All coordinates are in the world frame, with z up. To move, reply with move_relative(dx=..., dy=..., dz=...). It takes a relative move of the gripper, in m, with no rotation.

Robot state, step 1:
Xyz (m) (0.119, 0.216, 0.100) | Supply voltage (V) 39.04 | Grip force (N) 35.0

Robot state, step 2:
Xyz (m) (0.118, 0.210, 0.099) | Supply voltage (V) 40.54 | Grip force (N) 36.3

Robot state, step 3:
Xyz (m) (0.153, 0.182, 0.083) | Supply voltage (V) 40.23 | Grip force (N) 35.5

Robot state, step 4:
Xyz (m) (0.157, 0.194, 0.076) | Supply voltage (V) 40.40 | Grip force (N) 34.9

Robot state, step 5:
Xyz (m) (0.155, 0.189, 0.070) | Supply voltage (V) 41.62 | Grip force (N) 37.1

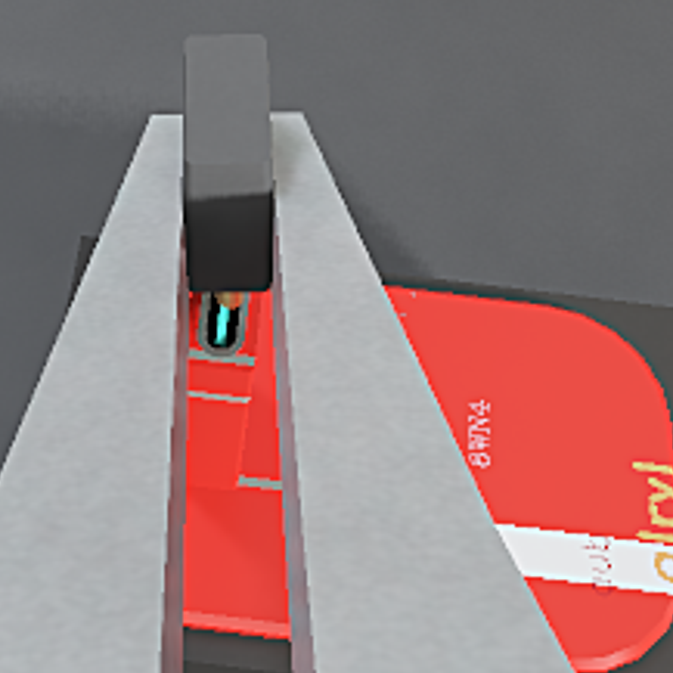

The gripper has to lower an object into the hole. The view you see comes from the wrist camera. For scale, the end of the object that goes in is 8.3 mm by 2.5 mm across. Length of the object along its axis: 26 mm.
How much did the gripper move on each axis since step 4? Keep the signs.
(-0.002, -0.005, -0.006)
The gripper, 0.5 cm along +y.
move_relative(dx=0.000, dy=0.005, dz=0.000)
